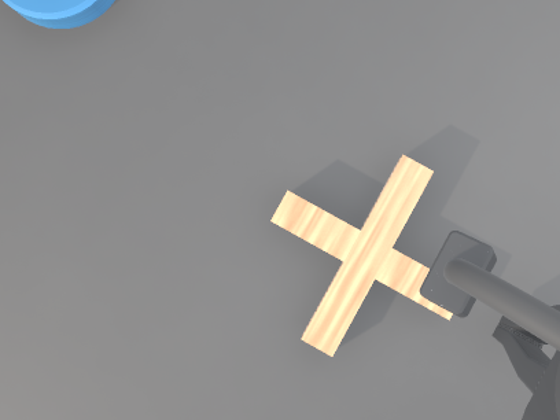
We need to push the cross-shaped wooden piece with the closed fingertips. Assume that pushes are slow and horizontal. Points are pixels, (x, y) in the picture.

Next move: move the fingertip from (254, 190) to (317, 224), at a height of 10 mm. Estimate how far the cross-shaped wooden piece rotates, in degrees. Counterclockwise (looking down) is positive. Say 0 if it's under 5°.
0
